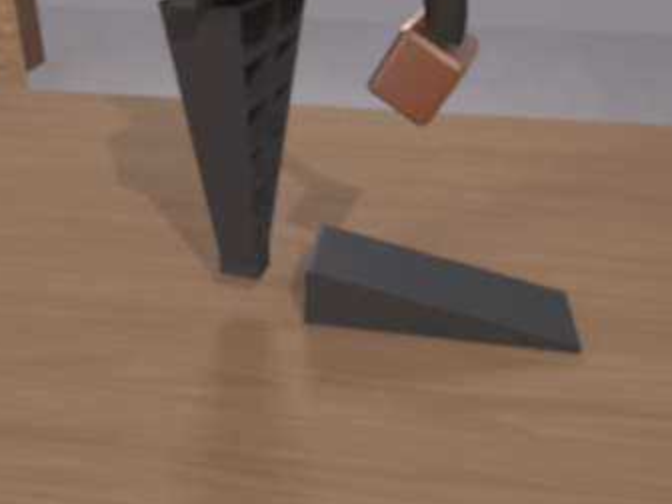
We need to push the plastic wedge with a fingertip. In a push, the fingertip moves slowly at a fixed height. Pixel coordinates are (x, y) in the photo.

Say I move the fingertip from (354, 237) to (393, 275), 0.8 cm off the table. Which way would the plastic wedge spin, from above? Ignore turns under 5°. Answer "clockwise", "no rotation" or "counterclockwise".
no rotation
